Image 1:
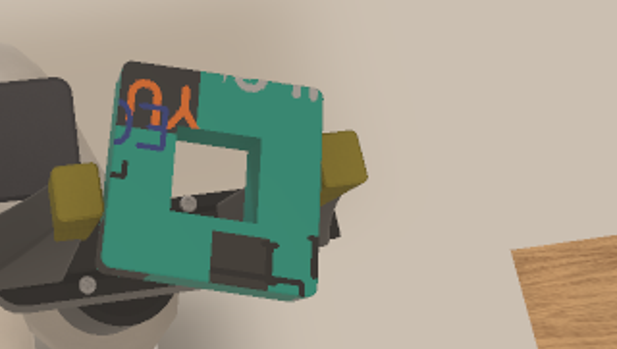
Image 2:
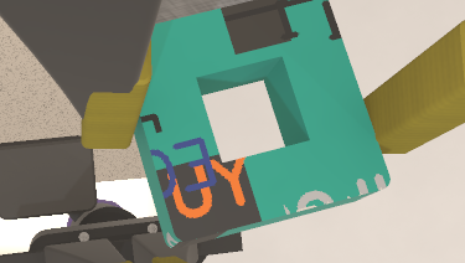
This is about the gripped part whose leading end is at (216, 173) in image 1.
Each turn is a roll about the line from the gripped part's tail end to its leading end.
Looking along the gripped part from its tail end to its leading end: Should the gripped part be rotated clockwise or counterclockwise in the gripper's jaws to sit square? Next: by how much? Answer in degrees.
clockwise, 16 degrees
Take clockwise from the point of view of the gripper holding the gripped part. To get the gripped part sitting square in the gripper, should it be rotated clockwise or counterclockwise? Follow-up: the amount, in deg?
clockwise, 16 degrees
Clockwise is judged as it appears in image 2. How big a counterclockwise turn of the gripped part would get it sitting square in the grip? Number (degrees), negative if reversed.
-16
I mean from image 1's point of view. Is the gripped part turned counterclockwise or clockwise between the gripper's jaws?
clockwise
